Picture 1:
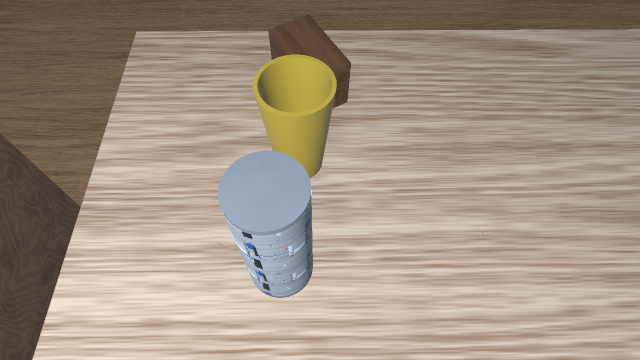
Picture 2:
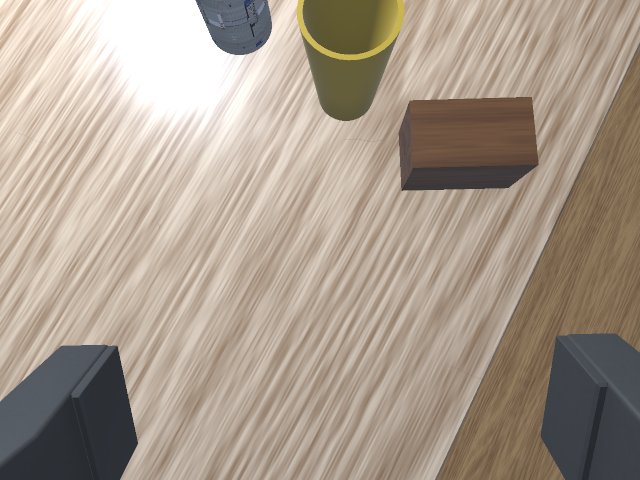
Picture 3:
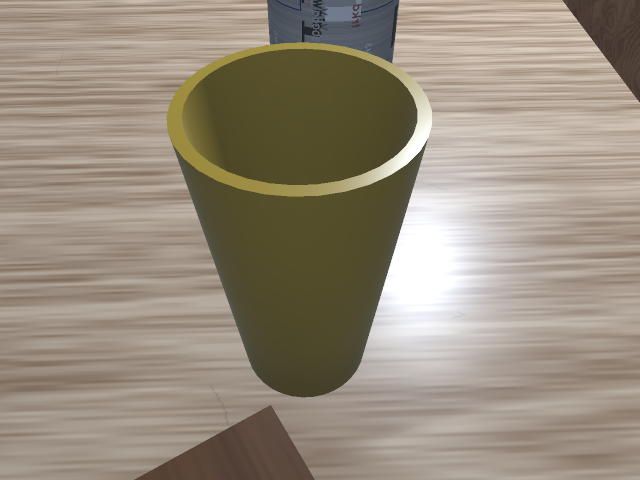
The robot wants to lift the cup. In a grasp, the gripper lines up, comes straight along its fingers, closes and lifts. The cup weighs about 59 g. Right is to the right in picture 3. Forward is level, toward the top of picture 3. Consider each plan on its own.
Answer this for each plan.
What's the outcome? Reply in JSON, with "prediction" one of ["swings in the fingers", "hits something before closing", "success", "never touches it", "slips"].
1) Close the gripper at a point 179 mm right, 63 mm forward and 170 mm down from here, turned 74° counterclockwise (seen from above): {"prediction": "slips"}
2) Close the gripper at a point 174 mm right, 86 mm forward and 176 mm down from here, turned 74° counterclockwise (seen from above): {"prediction": "success"}
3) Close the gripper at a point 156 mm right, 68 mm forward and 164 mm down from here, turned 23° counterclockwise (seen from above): {"prediction": "slips"}
